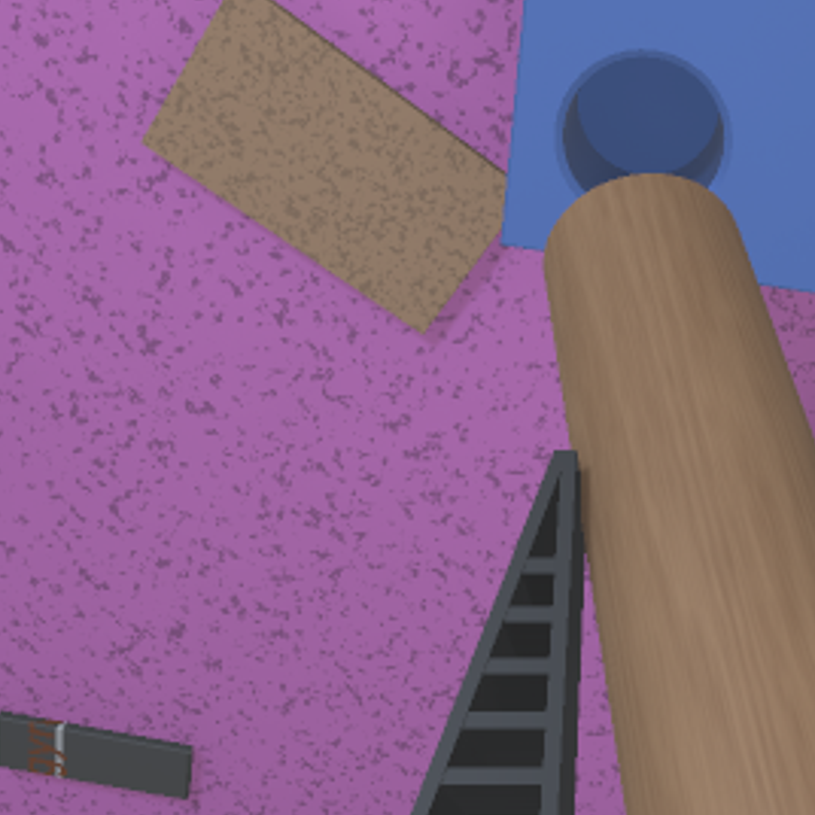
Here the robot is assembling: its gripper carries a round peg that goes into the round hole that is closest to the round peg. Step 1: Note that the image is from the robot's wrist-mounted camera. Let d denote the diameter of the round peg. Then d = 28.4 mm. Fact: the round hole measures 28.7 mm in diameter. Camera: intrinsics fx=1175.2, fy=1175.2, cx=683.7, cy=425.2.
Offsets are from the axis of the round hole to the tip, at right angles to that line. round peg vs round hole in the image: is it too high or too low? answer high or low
low

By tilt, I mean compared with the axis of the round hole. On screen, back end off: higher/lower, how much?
Lower, 18°

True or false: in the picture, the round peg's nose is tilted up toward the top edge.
True

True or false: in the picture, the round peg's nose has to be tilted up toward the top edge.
False

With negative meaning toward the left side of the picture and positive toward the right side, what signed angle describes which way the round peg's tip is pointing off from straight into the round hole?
-10°

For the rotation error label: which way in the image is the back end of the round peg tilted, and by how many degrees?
Right, 10°

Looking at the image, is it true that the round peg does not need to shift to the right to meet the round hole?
Yes
